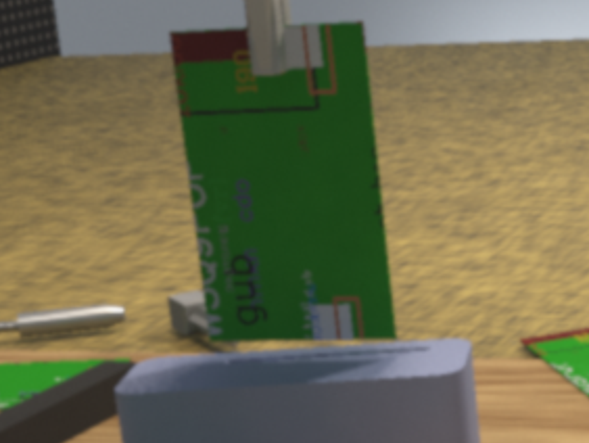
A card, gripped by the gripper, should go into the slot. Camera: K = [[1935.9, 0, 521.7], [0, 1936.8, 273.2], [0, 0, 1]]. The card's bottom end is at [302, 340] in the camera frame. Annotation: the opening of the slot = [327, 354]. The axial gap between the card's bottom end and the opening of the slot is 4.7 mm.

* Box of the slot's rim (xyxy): [226, 347, 428, 362]
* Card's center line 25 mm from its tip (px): [291, 251]
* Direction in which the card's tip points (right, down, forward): [0.08, 0.96, 0.25]
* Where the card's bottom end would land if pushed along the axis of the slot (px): [304, 356]

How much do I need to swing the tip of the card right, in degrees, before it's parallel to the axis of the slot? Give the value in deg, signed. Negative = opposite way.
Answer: 0

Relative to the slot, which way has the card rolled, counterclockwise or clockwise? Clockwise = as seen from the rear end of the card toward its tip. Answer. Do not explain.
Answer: Clockwise

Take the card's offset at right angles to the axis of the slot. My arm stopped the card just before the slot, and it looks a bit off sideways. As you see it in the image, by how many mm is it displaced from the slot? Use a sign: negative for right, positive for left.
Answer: +6.4 mm
